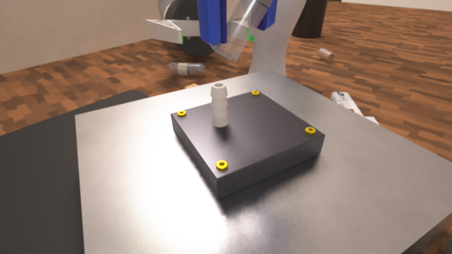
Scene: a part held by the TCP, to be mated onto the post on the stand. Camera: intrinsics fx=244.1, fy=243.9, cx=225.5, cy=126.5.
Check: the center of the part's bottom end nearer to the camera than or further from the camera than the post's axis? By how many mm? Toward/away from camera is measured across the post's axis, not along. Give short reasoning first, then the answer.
Leading end at [223, 53], post at [218, 85]
Gap along the axis ≈ 17.2 mm
Pushed straight on, it lands at [223, 87]
Its miss has a component of 2.6 px nearer to the camera
Scale that way ≈ 0.85 px/mm
Offset = 2.6 / 0.85 = 3.1 mm
Answer: Nearer, 3.1 mm

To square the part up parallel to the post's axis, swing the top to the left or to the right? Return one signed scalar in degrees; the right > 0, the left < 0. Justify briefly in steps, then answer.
Leading end at [223, 53]
20 mm back along its center line: [247, 12]
If it were straight, that would be at [222, 5]
The difference has a component of 25.4 px to the right
At about 2.38 px/mm, that's 25.4 / 2.38 = 10.7 mm
Its top leans asin(10.7 / 20) = 32° that way, so its leading end points to the left
Answer: -32

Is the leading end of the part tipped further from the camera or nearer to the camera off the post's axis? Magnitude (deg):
Nearer, 4°

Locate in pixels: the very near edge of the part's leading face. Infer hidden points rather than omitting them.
[223, 57]

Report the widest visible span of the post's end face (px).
14 px

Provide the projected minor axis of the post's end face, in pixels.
6 px

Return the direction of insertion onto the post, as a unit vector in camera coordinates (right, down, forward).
[0.02, 0.82, 0.57]

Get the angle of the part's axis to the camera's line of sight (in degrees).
79°

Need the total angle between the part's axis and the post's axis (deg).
32°
